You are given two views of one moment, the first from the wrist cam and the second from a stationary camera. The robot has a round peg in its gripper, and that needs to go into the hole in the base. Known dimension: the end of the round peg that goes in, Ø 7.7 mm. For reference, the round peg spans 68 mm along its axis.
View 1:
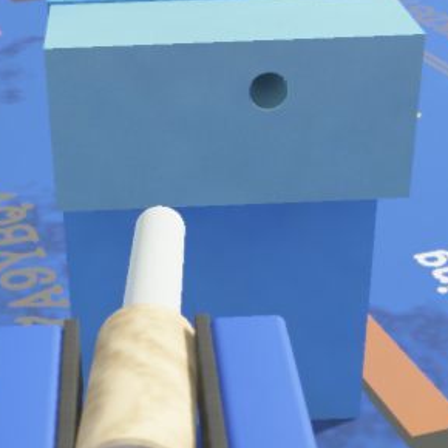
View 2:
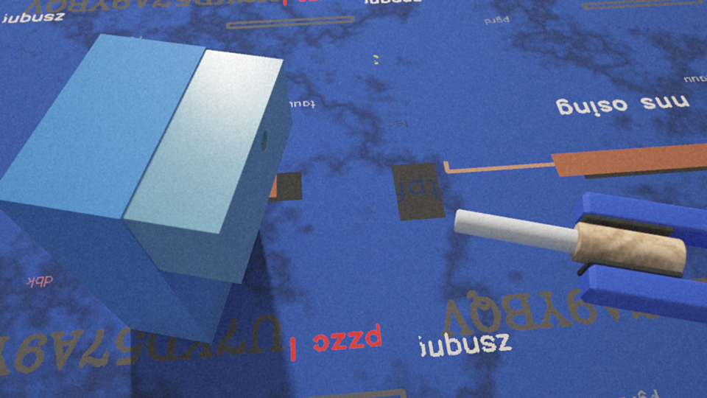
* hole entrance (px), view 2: [265, 141]
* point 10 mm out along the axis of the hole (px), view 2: [290, 144]
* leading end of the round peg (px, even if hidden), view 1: [160, 227]
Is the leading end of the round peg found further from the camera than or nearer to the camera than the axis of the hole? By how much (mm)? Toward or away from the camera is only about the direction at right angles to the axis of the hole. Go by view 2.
20.5 mm nearer
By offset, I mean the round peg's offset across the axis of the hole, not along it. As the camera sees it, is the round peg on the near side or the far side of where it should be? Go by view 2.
the near side
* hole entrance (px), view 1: [268, 91]
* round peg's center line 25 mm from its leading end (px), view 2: [532, 234]
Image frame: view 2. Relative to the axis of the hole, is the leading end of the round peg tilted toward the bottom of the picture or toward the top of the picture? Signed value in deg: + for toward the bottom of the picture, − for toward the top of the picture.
-1
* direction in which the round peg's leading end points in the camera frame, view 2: [-0.96, -0.17, 0.20]
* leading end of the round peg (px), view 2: [455, 220]
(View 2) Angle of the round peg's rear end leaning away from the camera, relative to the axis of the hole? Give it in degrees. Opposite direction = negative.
-6
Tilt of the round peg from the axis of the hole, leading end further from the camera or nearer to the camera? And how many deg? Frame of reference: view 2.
6 degrees further
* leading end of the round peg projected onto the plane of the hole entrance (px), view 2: [241, 188]
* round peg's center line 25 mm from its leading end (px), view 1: [152, 299]
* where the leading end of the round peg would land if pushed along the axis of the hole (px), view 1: [146, 69]
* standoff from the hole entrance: 74.3 mm
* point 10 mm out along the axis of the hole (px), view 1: [274, 108]
